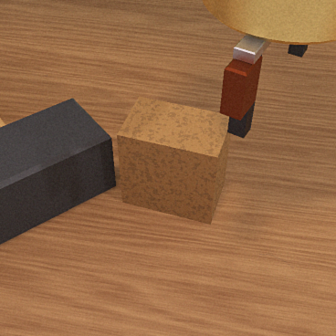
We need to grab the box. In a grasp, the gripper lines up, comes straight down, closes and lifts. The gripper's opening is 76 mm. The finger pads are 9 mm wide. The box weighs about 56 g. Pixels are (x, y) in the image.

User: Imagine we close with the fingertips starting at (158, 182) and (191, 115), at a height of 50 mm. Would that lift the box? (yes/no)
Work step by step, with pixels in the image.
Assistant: Way in: clear.
The fingers overlap it by 20 mm from their tips.
Width at the pads: 44 mm
Once gripped, the pads press on it head-on.
Weight: about 56 g
Center of mass: (175, 160), 1 mm horizontally from the middle of where it's gripped
The pads can hold that.
Answer: yes
